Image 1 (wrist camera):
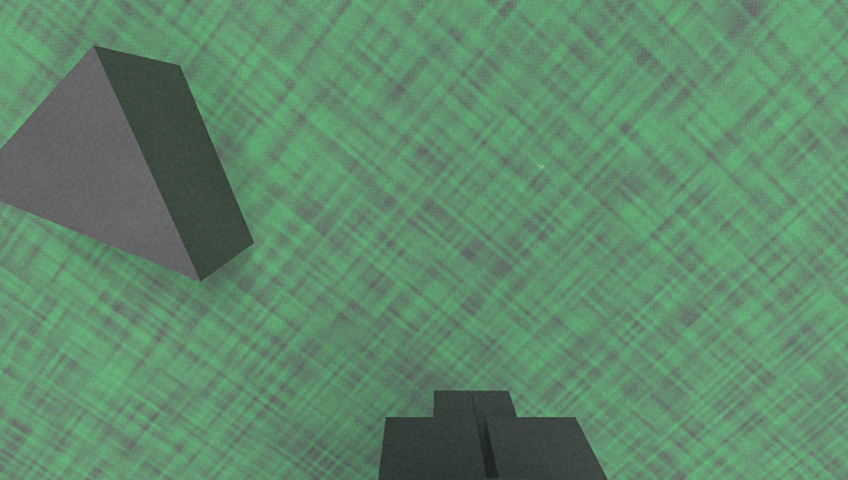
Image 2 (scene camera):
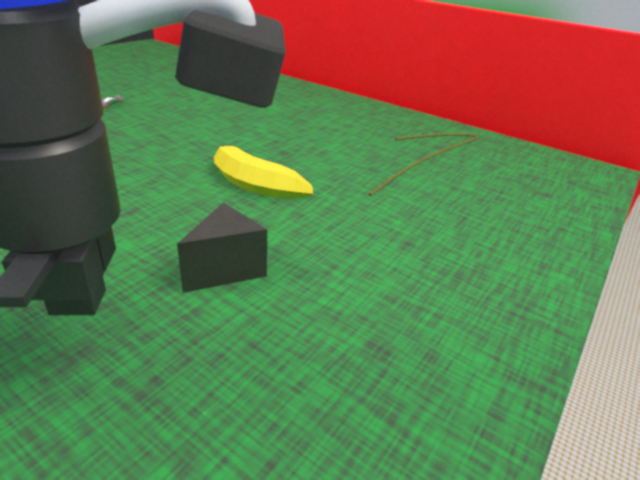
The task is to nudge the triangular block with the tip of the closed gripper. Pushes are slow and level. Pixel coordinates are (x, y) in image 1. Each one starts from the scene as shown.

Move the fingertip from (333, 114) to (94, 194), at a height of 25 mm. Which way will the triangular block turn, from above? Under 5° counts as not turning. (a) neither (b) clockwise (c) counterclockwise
b

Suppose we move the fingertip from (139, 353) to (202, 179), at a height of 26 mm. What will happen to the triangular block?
It slides, and turns counterclockwise by about 25° (seen from above).
